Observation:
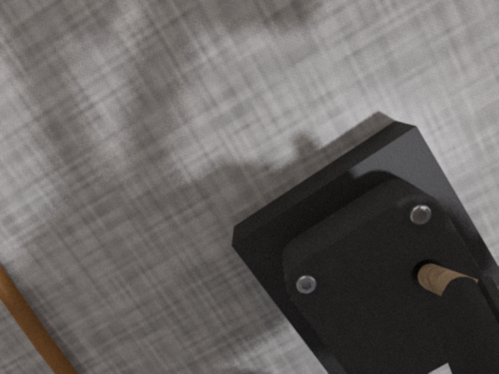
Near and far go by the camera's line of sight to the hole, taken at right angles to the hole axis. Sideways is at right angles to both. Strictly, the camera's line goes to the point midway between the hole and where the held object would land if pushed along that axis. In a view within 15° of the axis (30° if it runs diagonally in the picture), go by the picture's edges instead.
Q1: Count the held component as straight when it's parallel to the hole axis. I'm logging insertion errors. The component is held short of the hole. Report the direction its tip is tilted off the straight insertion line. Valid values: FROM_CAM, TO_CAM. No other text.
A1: FROM_CAM

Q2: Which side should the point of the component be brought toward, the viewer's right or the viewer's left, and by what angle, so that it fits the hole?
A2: The viewer's right, 12°
